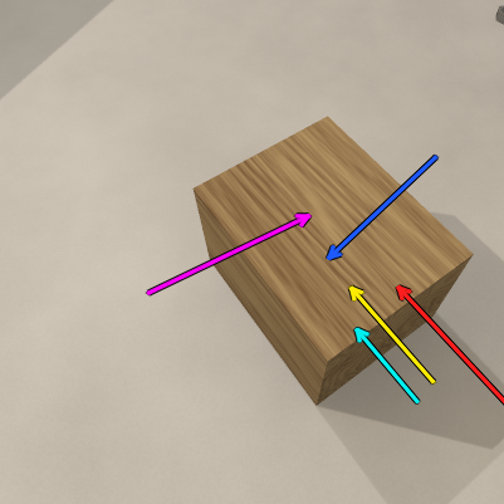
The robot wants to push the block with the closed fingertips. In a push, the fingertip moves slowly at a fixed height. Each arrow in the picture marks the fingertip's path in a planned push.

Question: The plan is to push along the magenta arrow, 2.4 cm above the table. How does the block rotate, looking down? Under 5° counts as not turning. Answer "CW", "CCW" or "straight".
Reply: CW
